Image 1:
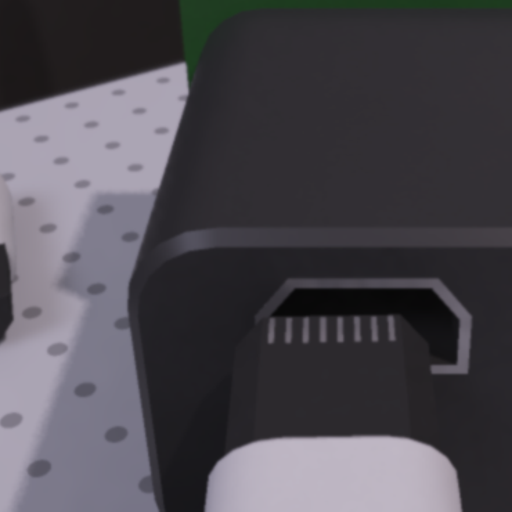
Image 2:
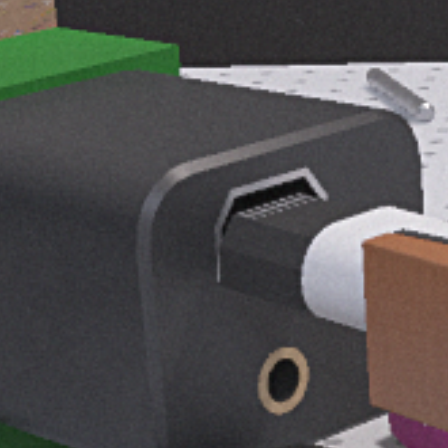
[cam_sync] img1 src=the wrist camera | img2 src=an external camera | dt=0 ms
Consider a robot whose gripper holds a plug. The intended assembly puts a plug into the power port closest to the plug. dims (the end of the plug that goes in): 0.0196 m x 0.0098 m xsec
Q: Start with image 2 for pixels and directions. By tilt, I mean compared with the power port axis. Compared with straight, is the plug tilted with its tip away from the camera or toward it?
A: It's tilted with its tip toward the camera.
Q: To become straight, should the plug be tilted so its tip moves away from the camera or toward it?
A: It should be tilted so its tip moves away from the camera.
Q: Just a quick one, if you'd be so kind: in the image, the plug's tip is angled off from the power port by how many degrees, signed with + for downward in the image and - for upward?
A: -3°
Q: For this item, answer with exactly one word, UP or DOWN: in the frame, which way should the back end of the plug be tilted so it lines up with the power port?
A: UP
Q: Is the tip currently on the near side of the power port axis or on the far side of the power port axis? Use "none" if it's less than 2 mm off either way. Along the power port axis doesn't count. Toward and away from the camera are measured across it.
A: Near side
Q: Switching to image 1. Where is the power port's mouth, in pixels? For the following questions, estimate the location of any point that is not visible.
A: (363, 327)
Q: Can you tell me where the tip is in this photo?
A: (332, 350)
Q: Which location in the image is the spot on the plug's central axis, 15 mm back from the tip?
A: (333, 465)
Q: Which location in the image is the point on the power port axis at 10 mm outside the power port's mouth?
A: (363, 393)
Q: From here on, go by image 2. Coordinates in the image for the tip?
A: (267, 236)
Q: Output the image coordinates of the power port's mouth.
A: (272, 220)
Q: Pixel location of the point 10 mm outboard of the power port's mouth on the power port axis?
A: (320, 230)
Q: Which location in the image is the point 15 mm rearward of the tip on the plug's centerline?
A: (342, 258)
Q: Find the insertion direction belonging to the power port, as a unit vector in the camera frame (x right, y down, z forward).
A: [-0.69, -0.24, 0.68]
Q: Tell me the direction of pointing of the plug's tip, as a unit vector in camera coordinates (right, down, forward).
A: [-0.71, -0.28, 0.64]
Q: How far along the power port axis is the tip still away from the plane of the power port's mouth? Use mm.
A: 2.2 mm
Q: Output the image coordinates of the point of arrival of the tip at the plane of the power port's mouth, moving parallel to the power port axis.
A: (256, 234)
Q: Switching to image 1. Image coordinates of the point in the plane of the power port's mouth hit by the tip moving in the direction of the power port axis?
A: (332, 336)
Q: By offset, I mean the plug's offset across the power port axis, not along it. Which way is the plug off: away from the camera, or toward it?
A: away
